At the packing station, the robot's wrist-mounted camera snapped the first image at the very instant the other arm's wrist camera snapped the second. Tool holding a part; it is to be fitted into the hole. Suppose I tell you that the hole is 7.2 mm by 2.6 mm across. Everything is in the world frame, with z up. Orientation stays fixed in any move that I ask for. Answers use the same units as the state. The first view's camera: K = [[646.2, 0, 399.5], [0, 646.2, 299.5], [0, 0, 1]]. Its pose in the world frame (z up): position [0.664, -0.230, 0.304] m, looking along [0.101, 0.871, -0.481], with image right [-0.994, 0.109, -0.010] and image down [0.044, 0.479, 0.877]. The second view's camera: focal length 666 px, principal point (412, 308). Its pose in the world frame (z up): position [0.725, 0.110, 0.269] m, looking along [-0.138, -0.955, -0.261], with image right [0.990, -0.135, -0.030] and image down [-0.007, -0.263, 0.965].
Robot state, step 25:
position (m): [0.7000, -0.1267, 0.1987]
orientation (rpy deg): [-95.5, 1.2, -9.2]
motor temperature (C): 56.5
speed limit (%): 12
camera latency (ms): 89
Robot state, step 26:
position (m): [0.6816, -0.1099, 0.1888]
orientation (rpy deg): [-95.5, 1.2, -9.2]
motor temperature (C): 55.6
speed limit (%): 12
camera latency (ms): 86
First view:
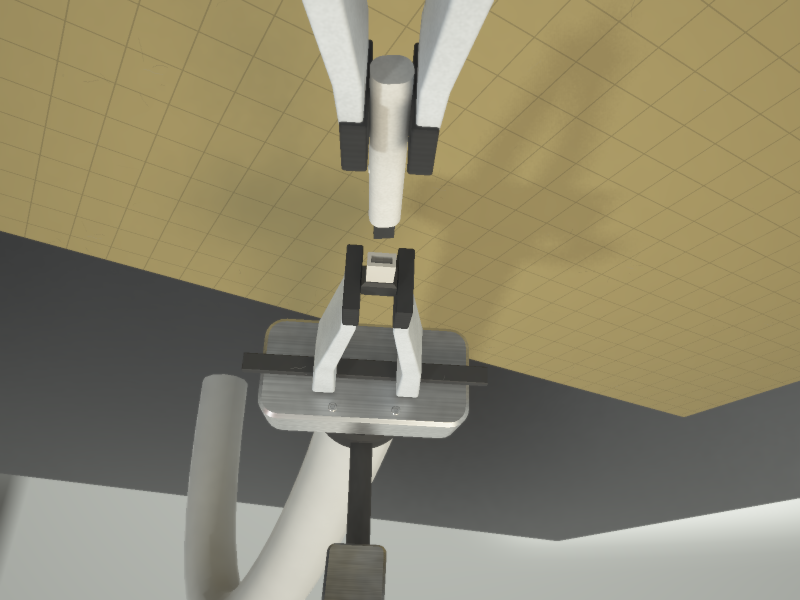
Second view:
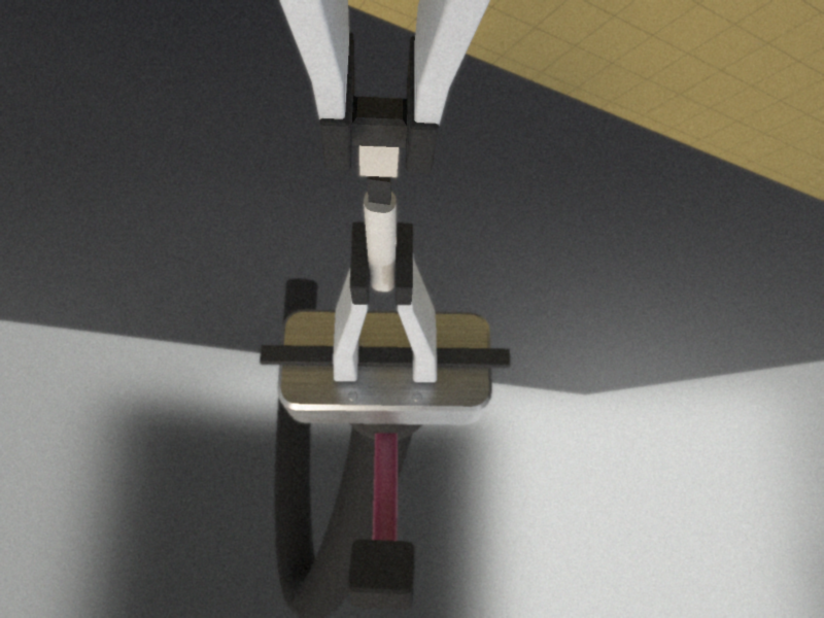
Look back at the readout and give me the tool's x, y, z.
[0.6816, -0.1099, 0.1888]
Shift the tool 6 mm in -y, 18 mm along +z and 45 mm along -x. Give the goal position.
[0.6366, -0.1159, 0.2068]
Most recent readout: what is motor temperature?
55.6 C
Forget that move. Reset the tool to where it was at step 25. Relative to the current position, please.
[0.0184, -0.0168, 0.0099]
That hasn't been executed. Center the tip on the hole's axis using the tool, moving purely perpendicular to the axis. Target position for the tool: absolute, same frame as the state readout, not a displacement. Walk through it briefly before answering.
Now at [0.6816, -0.1099, 0.1888]
Move by [0.0000, 0.0005, 0.0037]
x: 0.6816 + 0.0000 = 0.6816
y: -0.1099 + 0.0005 = -0.1094
z: 0.1888 + 0.0037 = 0.1925
Answer: [0.6816, -0.1094, 0.1925]
